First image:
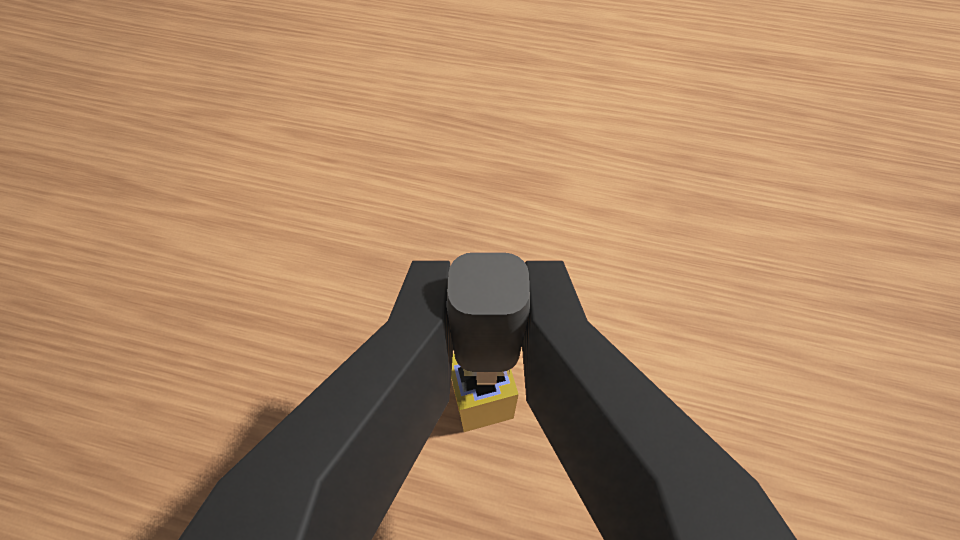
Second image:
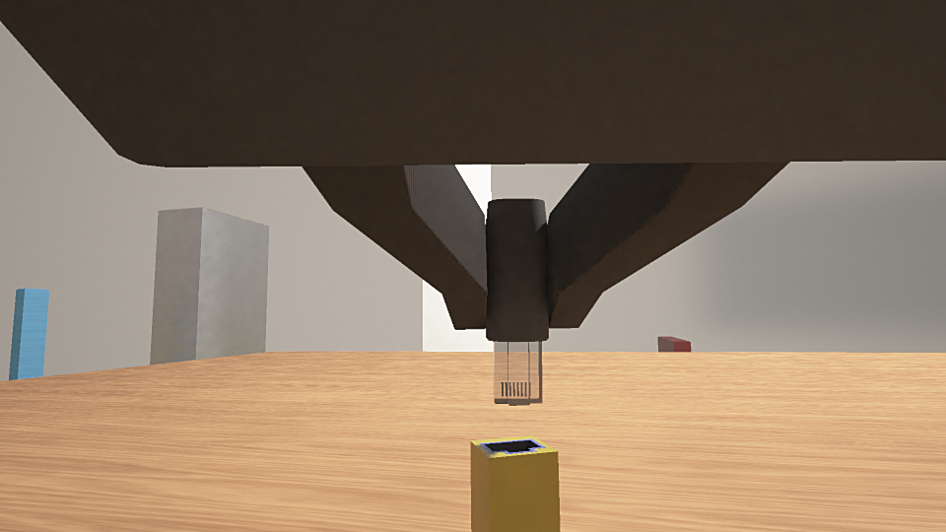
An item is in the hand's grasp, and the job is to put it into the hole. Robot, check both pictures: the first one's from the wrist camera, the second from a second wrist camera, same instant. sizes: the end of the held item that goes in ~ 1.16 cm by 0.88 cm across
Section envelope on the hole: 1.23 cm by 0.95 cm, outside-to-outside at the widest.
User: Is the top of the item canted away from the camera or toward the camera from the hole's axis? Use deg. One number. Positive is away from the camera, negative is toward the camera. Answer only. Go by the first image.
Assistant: -2
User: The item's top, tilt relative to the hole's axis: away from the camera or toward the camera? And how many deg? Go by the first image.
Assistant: 2° toward
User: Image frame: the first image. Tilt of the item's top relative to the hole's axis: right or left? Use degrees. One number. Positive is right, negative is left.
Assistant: 0
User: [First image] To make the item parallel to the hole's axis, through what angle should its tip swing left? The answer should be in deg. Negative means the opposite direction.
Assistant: 0
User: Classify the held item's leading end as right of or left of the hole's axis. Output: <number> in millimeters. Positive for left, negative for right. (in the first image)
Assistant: -1.4
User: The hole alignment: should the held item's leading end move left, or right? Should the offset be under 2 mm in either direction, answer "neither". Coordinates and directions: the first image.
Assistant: neither
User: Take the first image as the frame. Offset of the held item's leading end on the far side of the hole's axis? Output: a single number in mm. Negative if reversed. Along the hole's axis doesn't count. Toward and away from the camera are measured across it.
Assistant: -0.6
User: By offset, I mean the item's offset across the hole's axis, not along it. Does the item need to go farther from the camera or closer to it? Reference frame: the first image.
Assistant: Farther from the camera, by 0.6 mm.
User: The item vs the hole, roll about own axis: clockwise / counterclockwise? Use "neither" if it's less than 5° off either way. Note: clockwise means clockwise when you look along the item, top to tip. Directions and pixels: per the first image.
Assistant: clockwise
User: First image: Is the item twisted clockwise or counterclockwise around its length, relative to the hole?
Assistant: clockwise
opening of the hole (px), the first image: (481, 374)
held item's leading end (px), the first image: (486, 364)
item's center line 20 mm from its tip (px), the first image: (487, 338)
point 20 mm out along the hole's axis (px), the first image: (480, 349)
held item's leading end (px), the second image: (517, 401)
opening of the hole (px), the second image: (512, 445)
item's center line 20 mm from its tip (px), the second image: (516, 319)
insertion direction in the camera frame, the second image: [0.01, 0.99, -0.10]
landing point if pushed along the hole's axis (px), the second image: (518, 446)
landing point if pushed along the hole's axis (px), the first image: (486, 376)
